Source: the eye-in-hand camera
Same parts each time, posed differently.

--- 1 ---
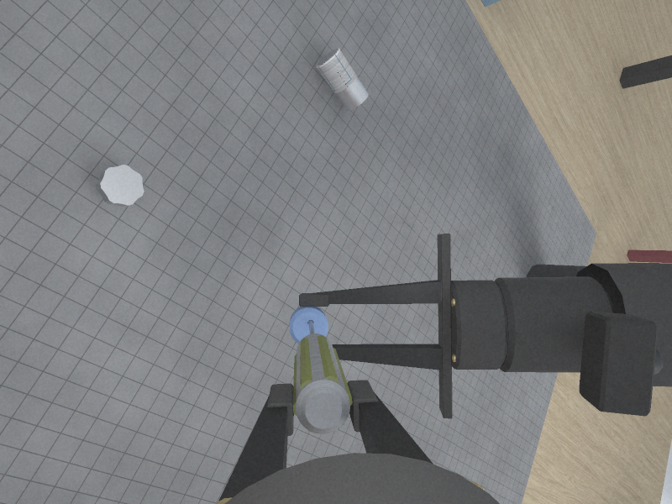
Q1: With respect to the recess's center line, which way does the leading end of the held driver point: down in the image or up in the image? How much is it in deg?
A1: 0 degrees
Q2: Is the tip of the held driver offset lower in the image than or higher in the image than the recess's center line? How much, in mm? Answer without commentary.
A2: 0.0 mm
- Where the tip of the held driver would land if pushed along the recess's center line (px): (310, 322)
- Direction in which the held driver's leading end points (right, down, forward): [-0.08, -0.03, 1.00]

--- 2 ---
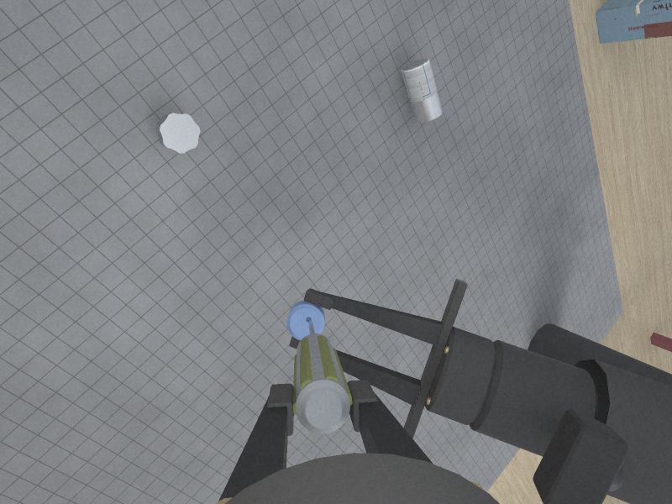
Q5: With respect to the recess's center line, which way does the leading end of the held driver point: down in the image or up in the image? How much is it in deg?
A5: Down, 4 degrees
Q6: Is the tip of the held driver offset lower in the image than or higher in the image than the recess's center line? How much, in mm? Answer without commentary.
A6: Higher, 0.2 mm
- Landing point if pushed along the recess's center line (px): (311, 319)
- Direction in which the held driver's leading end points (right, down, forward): [-0.08, -0.03, 1.00]

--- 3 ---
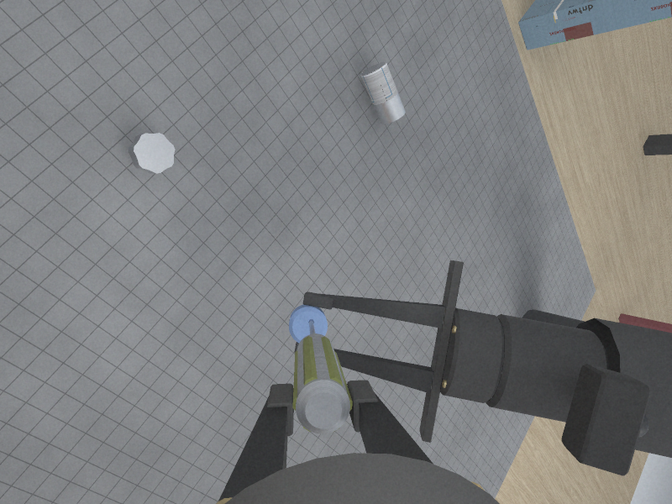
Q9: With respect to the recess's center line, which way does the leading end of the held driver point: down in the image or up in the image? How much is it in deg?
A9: 0 degrees
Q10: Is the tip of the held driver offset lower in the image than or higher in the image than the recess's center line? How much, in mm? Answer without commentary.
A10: 0.0 mm
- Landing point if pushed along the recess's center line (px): (311, 322)
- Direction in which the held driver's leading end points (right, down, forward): [-0.08, -0.03, 1.00]

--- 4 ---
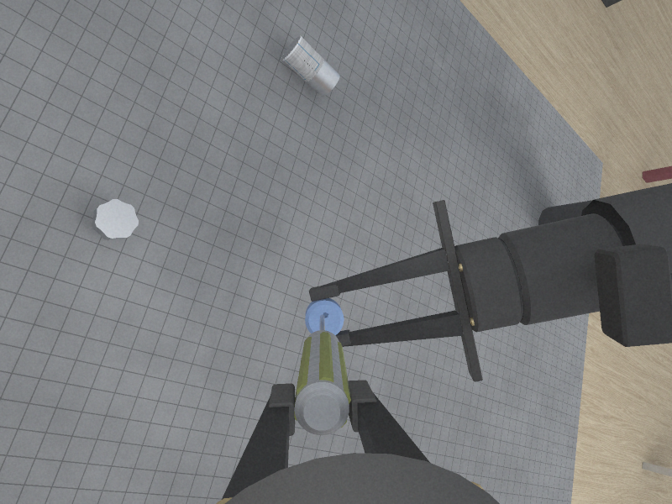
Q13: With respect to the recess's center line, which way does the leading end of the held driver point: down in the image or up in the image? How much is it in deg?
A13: Up, 1 degree
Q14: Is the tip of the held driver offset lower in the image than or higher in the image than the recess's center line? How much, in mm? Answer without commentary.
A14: Lower, 0.5 mm
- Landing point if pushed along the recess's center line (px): (322, 315)
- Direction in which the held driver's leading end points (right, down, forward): [-0.02, -0.07, 1.00]

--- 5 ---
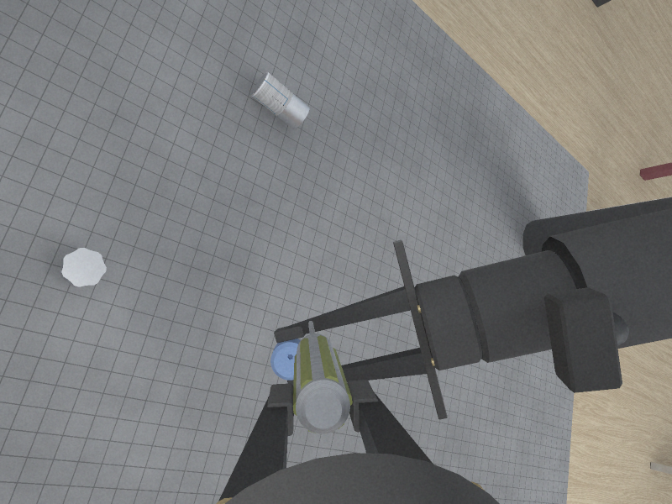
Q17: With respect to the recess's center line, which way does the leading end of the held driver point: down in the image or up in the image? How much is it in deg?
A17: Down, 1 degree
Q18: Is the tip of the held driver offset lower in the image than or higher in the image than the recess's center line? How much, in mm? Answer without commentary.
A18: Higher, 23.7 mm
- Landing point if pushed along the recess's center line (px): (310, 321)
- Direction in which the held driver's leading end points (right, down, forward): [-0.08, -0.03, 1.00]

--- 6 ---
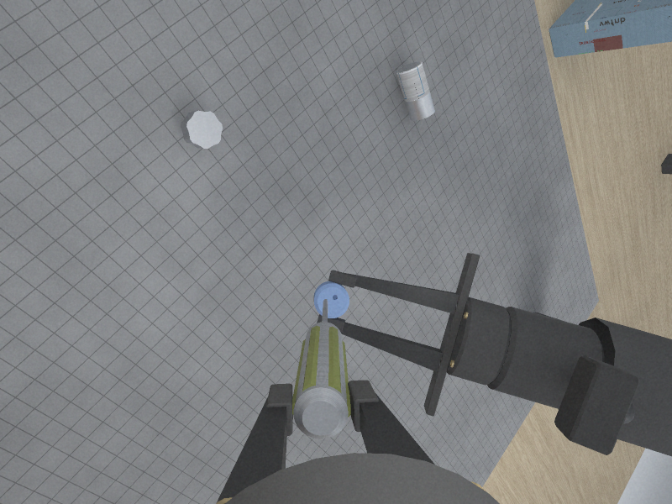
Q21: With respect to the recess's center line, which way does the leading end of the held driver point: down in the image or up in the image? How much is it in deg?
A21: Up, 5 degrees
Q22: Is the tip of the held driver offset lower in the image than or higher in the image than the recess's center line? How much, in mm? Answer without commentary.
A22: Higher, 2.6 mm
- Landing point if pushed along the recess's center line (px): (323, 293)
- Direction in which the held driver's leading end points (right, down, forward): [-0.01, -0.15, 0.99]

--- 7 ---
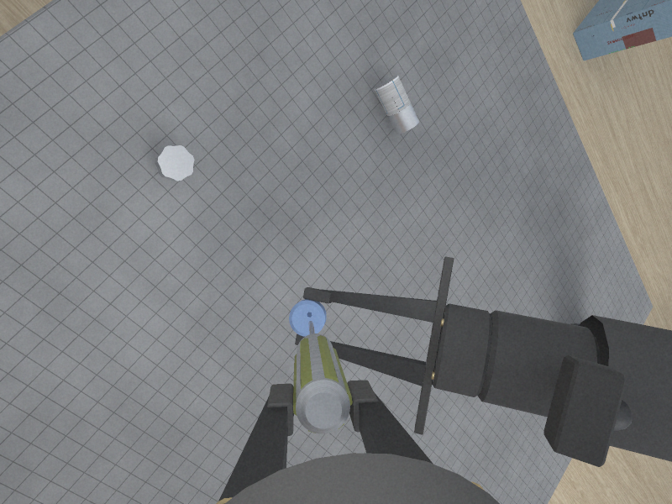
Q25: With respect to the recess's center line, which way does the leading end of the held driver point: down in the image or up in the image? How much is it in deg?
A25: Up, 3 degrees
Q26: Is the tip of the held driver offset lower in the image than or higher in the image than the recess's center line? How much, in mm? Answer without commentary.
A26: Lower, 2.5 mm
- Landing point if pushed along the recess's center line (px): (314, 318)
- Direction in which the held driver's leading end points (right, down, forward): [-0.08, -0.03, 1.00]

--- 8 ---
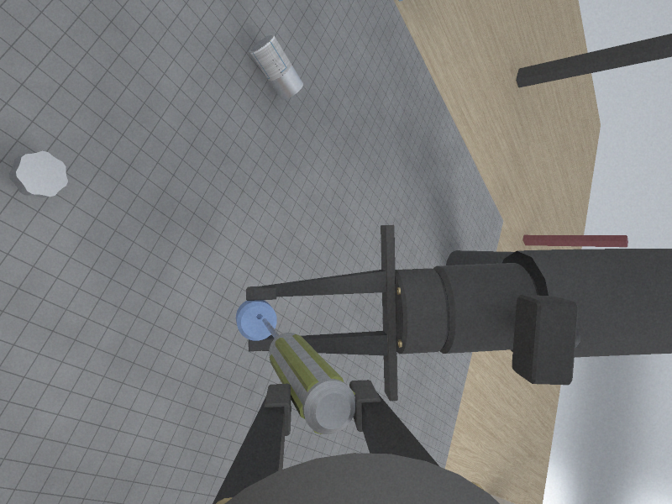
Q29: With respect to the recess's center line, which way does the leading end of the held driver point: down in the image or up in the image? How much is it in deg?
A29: 0 degrees
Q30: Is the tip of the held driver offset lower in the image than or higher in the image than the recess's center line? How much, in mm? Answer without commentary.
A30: Lower, 2.1 mm
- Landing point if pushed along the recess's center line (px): (264, 319)
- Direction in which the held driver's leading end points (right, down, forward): [-0.30, -0.05, 0.95]
